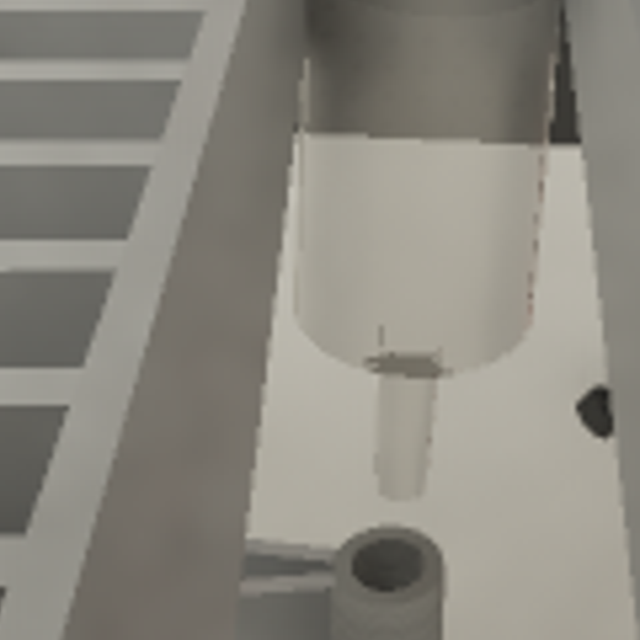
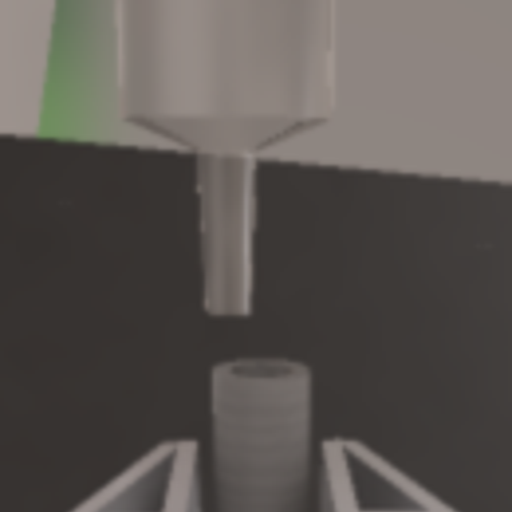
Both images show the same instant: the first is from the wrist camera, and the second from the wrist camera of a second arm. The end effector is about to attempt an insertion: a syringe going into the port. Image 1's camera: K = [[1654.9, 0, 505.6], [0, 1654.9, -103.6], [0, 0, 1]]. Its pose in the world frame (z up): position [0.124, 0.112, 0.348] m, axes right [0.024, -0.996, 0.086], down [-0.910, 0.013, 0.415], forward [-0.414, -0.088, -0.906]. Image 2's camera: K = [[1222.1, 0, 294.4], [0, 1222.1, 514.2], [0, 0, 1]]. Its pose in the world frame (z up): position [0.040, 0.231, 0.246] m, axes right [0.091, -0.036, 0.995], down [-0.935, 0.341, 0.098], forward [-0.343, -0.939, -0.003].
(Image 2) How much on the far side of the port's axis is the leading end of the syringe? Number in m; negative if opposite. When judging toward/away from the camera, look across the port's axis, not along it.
+0.0015

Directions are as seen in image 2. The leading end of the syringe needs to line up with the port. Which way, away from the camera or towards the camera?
towards

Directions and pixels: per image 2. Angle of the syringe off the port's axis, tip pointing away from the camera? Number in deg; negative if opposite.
-3

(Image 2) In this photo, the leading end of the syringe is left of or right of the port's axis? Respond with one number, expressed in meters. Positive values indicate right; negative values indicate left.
-0.0033

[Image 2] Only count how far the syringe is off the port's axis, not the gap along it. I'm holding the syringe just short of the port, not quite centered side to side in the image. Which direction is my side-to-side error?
Leftward.

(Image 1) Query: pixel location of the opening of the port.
(388, 564)

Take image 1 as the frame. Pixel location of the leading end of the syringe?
(400, 484)

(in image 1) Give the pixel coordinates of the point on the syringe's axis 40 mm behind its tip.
(428, 72)

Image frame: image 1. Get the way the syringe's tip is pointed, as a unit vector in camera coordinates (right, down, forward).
[-0.08, 0.94, 0.33]

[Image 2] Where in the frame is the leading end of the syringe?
(228, 312)

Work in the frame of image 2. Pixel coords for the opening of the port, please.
(261, 370)

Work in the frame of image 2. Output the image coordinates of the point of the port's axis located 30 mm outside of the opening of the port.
(260, 50)

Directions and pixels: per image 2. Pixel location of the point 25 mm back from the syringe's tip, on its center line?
(225, 44)

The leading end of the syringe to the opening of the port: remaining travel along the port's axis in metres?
0.0056 m

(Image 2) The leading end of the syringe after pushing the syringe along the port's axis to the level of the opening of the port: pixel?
(228, 367)

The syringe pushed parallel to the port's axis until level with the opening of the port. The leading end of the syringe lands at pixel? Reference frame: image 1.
(400, 536)

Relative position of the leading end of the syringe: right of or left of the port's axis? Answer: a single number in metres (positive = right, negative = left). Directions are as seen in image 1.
+0.0011
